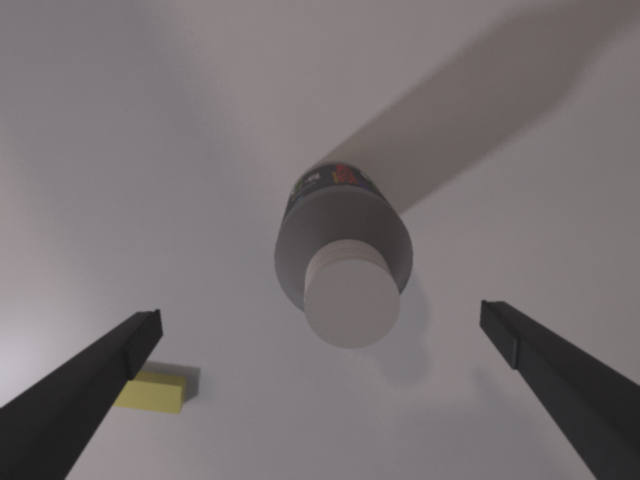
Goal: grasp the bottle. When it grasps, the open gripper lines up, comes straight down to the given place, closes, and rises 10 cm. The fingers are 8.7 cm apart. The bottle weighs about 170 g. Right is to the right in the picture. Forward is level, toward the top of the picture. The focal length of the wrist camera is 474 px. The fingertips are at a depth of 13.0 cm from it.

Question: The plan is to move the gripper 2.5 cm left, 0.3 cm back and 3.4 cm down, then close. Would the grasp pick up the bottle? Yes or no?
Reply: No

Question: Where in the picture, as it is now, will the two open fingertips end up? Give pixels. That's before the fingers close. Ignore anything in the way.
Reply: [119, 287] and [372, 280]

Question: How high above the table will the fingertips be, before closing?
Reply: 11.5 cm

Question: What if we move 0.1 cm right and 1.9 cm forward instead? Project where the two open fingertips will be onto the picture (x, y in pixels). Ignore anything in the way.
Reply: [159, 256] and [489, 247]

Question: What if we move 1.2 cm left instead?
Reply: [118, 322] and [436, 312]
